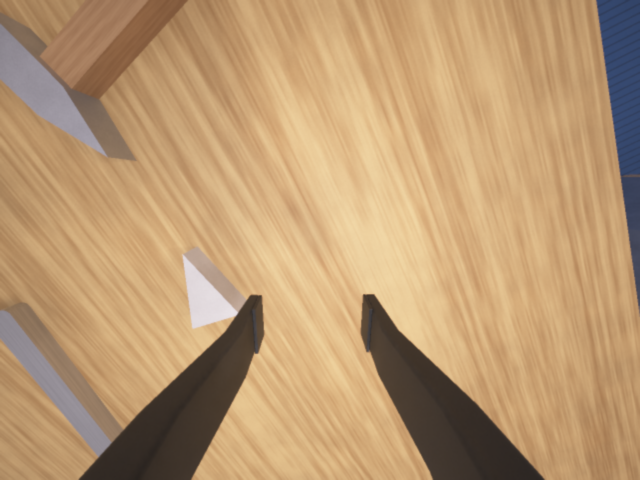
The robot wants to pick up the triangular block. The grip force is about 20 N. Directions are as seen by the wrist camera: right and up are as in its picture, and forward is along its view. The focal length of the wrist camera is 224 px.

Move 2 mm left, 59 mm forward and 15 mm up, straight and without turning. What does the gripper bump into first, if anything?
Nothing

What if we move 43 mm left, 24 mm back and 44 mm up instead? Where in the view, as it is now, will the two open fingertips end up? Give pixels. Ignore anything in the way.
[146, 229] and [271, 230]

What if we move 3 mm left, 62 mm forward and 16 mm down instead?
[278, 308] and [343, 308]
